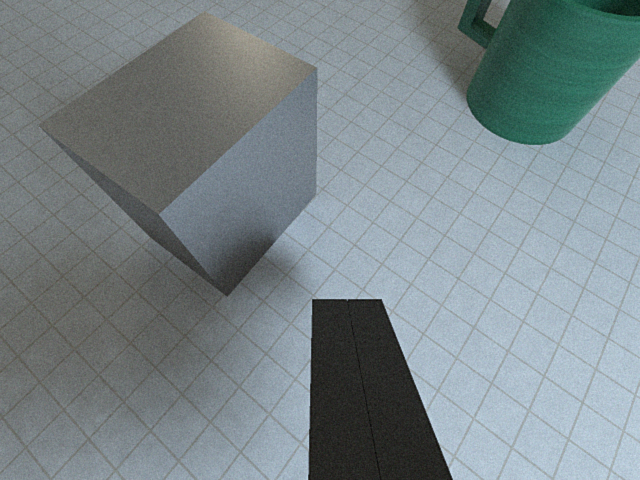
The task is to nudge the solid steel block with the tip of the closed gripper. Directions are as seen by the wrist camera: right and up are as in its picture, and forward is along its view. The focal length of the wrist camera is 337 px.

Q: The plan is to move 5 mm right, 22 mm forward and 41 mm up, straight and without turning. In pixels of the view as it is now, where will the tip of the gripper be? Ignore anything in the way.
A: (354, 205)

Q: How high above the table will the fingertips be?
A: 48 mm

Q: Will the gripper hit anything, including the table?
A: No
